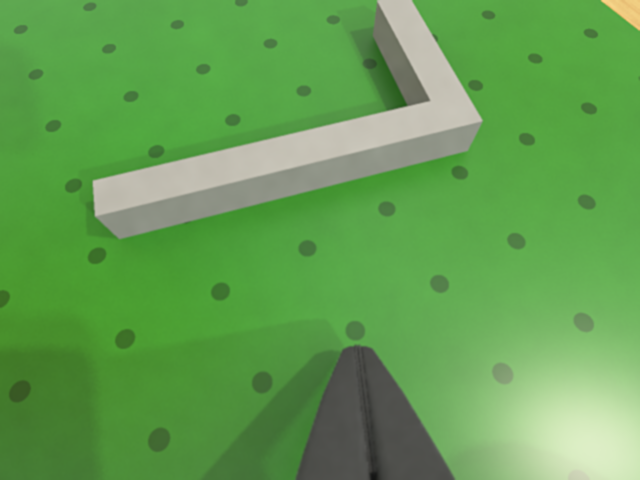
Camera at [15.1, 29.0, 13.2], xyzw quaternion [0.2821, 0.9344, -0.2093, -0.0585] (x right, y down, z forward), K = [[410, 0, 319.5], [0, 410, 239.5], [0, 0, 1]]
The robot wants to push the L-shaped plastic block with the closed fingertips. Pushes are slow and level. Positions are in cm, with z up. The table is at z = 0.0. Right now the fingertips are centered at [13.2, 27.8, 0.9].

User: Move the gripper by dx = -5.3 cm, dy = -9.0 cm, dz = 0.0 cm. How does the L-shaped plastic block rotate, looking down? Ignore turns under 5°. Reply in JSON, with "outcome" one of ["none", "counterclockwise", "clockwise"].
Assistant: {"outcome": "none"}
